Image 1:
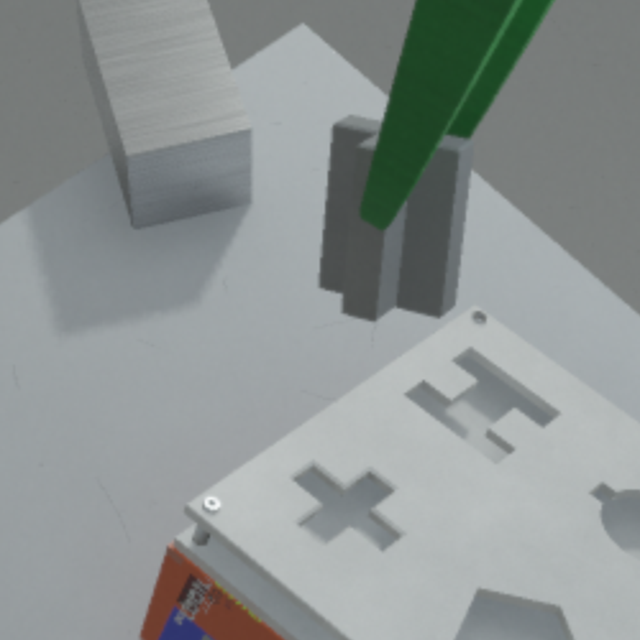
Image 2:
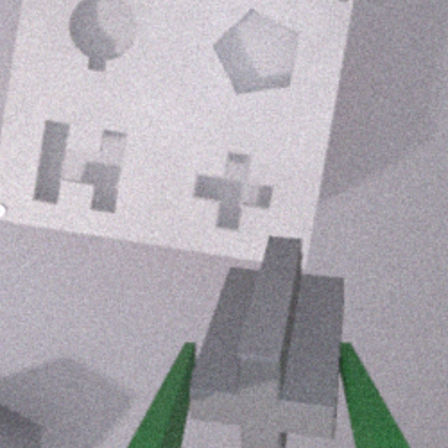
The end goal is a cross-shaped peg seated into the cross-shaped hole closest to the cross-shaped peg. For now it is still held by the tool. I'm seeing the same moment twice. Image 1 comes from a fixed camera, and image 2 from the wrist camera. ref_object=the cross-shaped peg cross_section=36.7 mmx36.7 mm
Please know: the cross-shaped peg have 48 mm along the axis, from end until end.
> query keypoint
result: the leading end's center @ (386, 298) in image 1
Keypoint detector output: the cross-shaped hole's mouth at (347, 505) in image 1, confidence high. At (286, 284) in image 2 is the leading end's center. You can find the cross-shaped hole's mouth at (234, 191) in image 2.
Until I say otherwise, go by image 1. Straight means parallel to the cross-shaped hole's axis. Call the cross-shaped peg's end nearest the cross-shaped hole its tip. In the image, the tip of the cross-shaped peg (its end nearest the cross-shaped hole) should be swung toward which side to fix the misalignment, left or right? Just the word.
left
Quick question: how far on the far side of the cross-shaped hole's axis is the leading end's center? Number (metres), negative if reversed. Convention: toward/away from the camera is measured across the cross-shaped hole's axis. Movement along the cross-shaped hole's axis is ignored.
-0.0155
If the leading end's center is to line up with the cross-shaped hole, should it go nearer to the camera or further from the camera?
Further
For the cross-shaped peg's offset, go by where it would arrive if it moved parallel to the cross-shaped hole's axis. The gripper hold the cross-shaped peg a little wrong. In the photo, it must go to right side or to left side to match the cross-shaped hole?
Right side
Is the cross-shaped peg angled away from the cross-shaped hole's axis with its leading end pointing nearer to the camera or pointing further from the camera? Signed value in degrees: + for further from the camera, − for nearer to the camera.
-17
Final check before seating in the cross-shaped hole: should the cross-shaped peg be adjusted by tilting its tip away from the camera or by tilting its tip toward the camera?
It should be adjusted by tilting its tip 17° away from the camera.
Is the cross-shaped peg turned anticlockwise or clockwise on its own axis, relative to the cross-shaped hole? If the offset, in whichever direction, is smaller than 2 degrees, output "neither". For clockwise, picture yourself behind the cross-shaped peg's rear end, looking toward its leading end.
Anticlockwise
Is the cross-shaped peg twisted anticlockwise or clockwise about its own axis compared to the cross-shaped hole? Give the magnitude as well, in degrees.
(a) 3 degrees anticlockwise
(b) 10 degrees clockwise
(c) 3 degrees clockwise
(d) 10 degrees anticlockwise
d
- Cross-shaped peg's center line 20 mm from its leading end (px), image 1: (393, 230)
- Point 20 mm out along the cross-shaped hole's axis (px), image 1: (364, 461)
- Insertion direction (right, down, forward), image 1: [-0.22, 0.73, 0.65]
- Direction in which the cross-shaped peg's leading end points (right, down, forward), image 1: [-0.06, 0.93, 0.37]
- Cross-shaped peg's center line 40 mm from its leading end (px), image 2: (265, 387)
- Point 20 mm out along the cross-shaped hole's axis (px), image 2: (233, 202)
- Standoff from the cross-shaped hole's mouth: 0.0951 m
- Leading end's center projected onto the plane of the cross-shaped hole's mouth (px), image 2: (270, 205)
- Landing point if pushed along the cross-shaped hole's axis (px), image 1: (301, 525)
